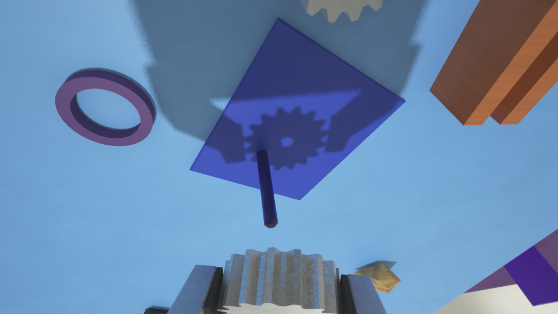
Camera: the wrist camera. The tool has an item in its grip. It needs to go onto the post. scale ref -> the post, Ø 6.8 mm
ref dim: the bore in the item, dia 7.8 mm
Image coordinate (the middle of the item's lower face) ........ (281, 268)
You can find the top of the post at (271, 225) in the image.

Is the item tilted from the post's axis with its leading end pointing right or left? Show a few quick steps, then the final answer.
Leading end at (281, 268)
10 mm back along its center line: (280, 294)
If it were straight, that would be at (285, 293)
The difference has a component of 4.9 px left
At about 2.5 px/mm, that's 4.9 / 2.5 = 2.0 mm
Its rear end leans asin(2.0 / 10) = 12° that way, so its leading end points right
Answer: Right
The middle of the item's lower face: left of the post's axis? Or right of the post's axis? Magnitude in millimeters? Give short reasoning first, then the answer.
Leading end at (281, 268), post at (271, 225)
Gap along the axis ≈ 19.4 mm
Pushed straight on, it lands at (275, 227)
Its miss has a component of 3.9 px right
Scale that way ≈ 2.12 px/mm
Offset = 3.9 / 2.12 = 1.8 mm
Answer: 1.8 mm right
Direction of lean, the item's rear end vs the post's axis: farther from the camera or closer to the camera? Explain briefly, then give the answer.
Leading end at (281, 268)
10 mm back along its center line: (280, 294)
If it were straight, that would be at (285, 293)
The difference has a component of 0.5 px farther from the camera
At about 0.78 px/mm, that's 0.5 / 0.78 = 0.6 mm
Its rear end leans asin(0.6 / 10) = 3° that way, so its leading end points closer to the camera
Answer: Farther
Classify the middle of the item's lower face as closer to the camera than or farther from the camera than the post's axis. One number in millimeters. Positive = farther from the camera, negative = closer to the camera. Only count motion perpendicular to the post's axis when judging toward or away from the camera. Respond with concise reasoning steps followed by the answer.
Leading end at (281, 268), post at (271, 225)
Gap along the axis ≈ 19.4 mm
Pushed straight on, it lands at (275, 227)
Its miss has a component of 2.2 px farther from the camera
Scale that way ≈ 1.06 px/mm
Offset = 2.2 / 1.06 = 2.1 mm
Answer: 2.1
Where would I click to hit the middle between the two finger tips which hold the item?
(280, 290)
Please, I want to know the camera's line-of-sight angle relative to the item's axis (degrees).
73
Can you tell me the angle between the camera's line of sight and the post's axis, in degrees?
61
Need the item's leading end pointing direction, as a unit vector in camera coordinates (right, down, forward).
[0.06, -0.77, 0.64]
